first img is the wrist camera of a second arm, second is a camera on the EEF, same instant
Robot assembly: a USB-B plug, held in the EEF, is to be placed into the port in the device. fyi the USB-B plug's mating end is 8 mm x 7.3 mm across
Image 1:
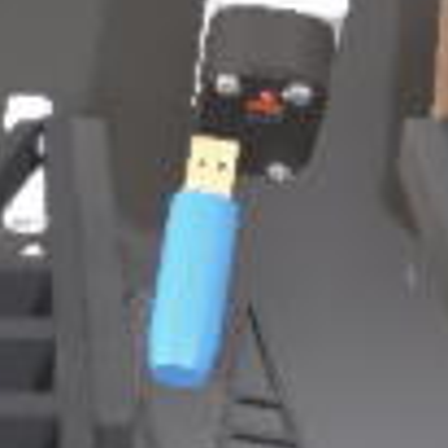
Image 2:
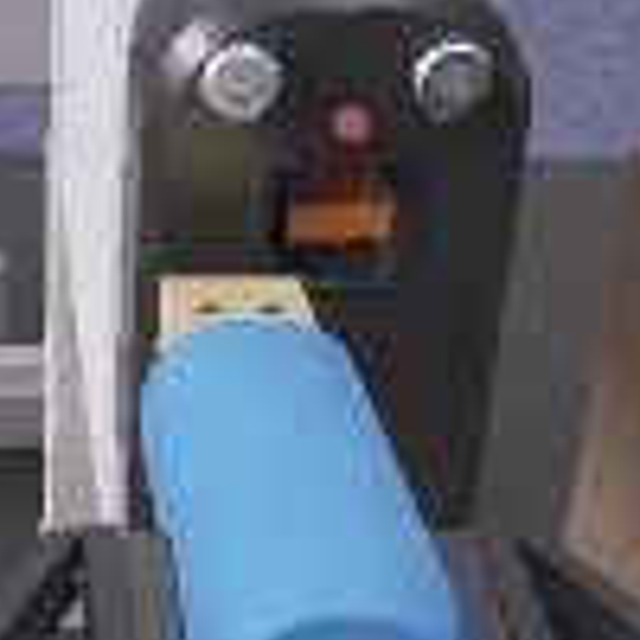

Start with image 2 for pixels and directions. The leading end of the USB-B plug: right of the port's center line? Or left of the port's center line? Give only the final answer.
left

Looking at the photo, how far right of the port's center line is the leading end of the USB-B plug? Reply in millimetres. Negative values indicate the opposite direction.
-8.4

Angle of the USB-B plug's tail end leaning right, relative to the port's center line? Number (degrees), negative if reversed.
2

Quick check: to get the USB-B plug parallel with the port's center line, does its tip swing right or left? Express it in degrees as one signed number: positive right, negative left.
2

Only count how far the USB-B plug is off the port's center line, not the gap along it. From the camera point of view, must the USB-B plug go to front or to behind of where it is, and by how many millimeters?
To front, 0.8 mm

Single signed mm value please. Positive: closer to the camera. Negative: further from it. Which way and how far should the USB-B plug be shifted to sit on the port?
0.8

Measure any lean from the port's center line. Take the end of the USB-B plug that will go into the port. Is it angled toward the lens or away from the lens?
Away from the lens

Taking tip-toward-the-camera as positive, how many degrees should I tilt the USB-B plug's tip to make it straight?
8 degrees
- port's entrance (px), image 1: (262, 111)
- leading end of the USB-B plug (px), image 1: (213, 149)
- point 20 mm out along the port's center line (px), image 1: (248, 212)
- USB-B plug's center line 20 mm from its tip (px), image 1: (199, 243)
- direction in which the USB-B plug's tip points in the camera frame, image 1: [0.20, -0.85, 0.49]
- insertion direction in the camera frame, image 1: [0.19, -0.91, 0.36]
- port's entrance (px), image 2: (341, 228)
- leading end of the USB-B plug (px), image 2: (225, 335)
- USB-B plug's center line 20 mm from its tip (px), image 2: (266, 466)
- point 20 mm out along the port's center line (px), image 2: (395, 388)
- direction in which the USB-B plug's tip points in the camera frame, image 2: [0.01, -0.46, 0.89]
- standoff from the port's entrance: 7.3 mm
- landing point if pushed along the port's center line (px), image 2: (212, 279)
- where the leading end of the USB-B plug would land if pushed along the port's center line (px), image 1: (219, 113)

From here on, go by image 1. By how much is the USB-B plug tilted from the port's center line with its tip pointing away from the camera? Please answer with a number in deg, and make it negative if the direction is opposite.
8

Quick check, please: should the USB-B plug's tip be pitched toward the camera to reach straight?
Yes
